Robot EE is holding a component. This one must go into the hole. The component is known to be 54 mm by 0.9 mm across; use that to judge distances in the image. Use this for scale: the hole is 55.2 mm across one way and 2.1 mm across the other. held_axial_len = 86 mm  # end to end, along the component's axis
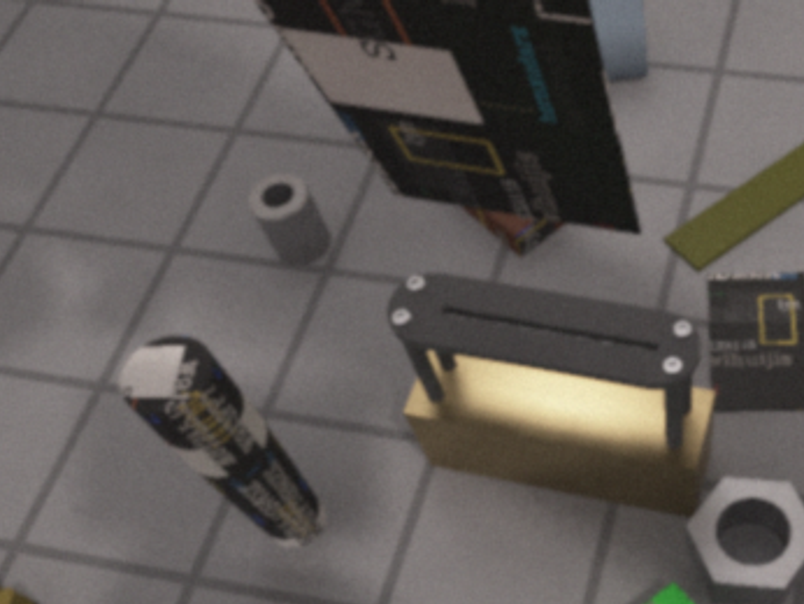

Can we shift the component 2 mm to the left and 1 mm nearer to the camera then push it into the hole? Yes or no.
No. That move goes the wrong way. Tilt the component's back end 7° to the right and 15° further from the camera, pivoting on its tip. Shift the component 2 mm to the right and 1 mm nearer to the camera. Then slide it straight in.
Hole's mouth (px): (548, 328)
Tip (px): (516, 213)
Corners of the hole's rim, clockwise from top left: (445, 306), (657, 343), (655, 350), (443, 313)
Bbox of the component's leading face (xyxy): [401, 193, 635, 234]
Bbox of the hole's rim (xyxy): [443, 306, 657, 350]
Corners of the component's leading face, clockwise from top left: (402, 193), (635, 230), (634, 234), (401, 197)
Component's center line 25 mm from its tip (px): (483, 147)
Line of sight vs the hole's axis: 38°
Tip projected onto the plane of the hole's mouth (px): (541, 325)
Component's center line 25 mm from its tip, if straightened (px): (493, 115)
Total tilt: 16°
